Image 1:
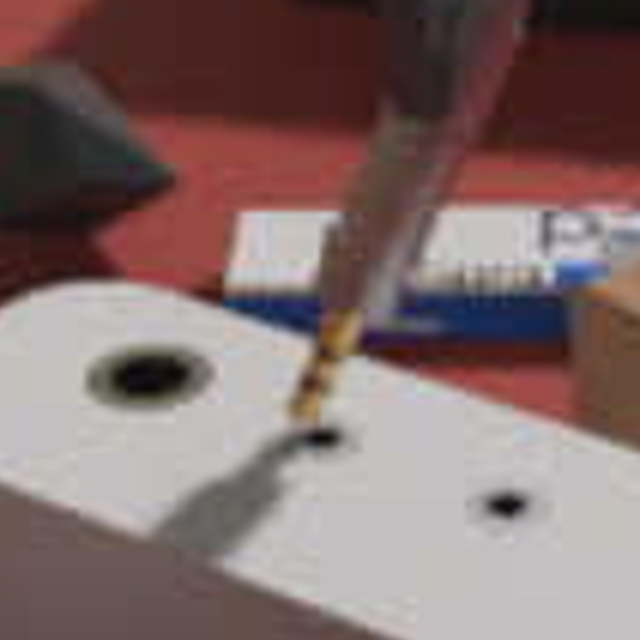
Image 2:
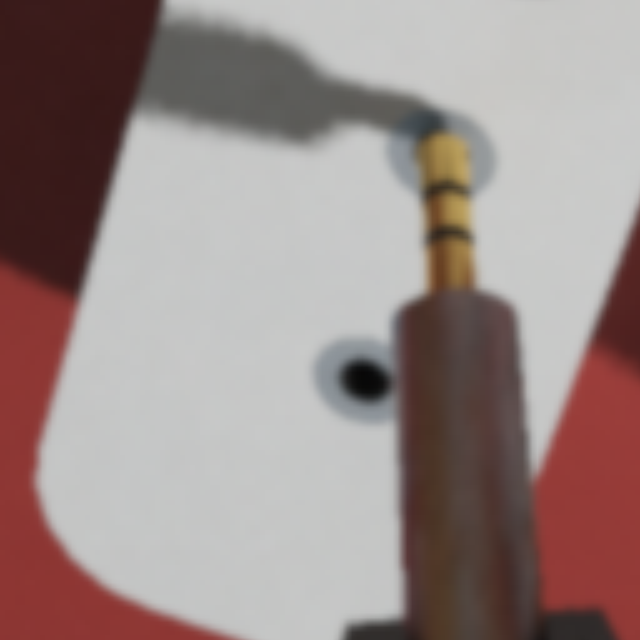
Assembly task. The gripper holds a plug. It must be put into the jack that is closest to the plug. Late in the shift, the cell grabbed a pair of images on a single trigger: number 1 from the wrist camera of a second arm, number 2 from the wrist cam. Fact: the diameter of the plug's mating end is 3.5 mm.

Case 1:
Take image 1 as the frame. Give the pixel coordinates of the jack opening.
[321, 439]
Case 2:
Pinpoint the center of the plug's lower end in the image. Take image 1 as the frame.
[300, 419]
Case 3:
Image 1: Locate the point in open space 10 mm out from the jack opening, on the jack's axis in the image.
[316, 349]
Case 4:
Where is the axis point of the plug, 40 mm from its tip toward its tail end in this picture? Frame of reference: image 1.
[459, 56]
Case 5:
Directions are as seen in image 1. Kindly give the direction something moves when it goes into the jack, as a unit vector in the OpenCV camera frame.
[0.02, 0.88, 0.48]
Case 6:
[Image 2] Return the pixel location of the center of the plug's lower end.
[442, 143]
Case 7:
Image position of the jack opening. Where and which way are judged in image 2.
[441, 155]
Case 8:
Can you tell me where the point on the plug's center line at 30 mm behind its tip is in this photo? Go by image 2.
[469, 554]
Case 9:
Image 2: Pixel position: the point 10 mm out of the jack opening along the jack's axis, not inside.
[418, 243]
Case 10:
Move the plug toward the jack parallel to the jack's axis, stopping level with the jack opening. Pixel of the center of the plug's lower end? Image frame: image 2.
[445, 129]
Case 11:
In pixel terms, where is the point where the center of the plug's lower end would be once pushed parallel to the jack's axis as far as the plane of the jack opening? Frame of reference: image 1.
[300, 433]
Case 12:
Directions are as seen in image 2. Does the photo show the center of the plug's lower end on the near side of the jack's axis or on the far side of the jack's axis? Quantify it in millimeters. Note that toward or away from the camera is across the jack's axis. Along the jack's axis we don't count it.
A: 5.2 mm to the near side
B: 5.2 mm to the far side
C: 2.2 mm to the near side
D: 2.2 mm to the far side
C
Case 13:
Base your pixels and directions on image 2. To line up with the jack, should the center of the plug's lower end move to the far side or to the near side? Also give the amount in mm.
far side, 2.2 mm
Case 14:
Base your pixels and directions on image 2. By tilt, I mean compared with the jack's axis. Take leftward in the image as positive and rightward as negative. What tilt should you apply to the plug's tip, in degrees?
-16°
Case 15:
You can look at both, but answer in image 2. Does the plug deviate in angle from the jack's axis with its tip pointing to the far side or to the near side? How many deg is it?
near side, 18°
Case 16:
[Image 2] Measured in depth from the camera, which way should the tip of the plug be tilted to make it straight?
Away from the camera
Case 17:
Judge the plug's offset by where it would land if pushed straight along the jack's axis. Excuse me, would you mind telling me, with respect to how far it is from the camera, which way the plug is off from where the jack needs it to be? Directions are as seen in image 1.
Too far from the camera
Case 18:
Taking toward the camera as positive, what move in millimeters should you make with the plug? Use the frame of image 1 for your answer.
1.1 mm
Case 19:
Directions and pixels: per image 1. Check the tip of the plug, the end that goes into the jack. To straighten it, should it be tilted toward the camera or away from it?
Away from it
